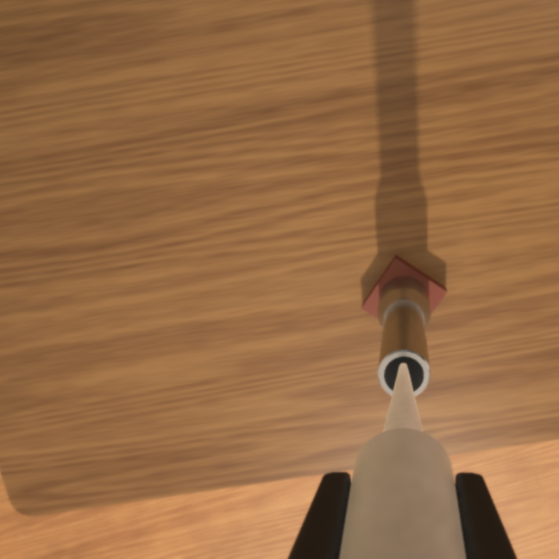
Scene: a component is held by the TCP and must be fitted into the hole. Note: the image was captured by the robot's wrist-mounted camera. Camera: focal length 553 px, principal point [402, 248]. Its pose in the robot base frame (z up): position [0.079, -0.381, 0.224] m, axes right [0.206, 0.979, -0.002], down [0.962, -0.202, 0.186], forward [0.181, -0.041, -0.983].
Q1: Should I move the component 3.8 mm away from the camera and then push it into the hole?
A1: Yes. It's already straight, so go ahead.
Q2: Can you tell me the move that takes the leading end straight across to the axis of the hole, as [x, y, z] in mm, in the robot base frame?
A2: [3.8, -0.6, 0.0]
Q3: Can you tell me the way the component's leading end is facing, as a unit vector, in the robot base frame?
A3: [0.00, 0.00, -1.00]
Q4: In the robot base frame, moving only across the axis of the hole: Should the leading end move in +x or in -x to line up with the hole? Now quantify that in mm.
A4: +x, 3.8 mm
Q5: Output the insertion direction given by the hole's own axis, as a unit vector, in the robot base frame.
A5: [0.00, 0.00, -1.00]
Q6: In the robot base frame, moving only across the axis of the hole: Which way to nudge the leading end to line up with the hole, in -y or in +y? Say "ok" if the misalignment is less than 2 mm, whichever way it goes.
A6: ok
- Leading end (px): [403, 366]
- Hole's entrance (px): [404, 375]
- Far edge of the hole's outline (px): [404, 394]
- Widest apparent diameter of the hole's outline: 40 px
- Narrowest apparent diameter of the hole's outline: 38 px
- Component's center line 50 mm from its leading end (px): [402, 477]
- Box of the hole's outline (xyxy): [384, 356, 424, 394]
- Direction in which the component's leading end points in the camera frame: [0.00, -0.19, 0.98]
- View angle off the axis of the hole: 24 deg
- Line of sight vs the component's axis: 23 deg
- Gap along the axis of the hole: 3.2 mm
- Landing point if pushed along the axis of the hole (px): [403, 362]
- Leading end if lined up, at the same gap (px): [404, 380]
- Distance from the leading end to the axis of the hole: 3.8 mm
